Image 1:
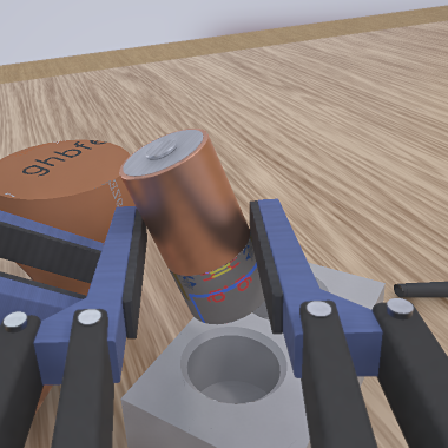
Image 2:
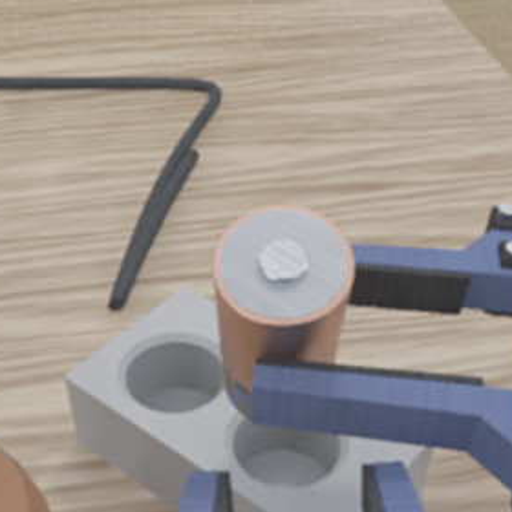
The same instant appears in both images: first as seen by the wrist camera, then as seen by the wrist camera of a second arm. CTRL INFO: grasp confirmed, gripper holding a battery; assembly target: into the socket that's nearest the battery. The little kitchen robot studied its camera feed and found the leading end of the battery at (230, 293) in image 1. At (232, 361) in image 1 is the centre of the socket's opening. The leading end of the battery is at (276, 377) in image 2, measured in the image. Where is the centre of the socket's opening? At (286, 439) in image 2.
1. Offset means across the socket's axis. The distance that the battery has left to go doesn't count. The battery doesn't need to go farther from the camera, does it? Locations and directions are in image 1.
No, it doesn't.

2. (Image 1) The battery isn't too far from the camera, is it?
Yes, it is.

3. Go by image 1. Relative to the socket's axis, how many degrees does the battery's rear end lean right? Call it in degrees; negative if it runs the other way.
-20

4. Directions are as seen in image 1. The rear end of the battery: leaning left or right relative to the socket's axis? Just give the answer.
Left
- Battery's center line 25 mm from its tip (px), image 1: (198, 226)
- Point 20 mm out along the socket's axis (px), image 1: (231, 309)
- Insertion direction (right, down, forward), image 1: [0.08, 0.92, 0.39]
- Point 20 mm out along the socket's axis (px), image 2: (291, 387)
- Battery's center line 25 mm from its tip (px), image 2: (279, 327)
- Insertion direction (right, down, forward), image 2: [-0.01, 0.67, 0.75]
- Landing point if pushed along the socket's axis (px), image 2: (272, 437)
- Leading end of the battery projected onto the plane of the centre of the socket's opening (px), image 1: (232, 353)

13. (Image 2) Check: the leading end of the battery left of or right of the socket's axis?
Left

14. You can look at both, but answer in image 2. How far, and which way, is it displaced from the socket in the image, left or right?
3.8 mm left
